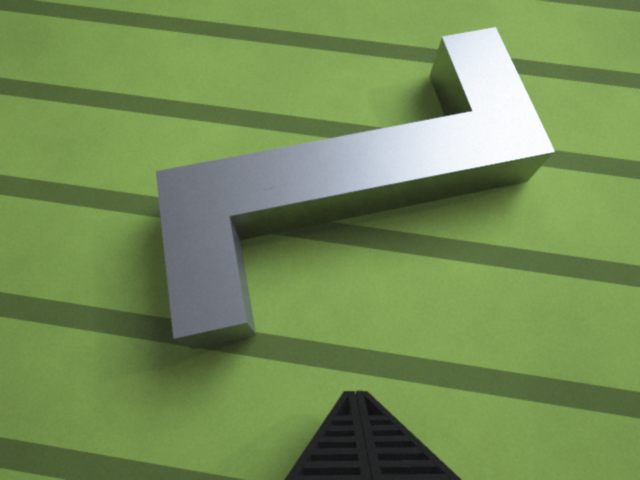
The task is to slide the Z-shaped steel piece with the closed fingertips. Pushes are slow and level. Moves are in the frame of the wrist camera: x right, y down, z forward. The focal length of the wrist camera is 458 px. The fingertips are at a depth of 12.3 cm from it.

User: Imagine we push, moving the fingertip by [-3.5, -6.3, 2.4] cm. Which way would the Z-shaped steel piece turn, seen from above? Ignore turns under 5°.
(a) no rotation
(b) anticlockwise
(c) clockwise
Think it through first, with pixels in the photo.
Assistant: The push goes from [355, 401] to [241, 177].
In the photo, it goes mostly up.
The center of mass is at [354, 176].
The push's line passes left of the center of mass.
Pushing up, left of the center of mass, turns it clockwise.
Answer: c
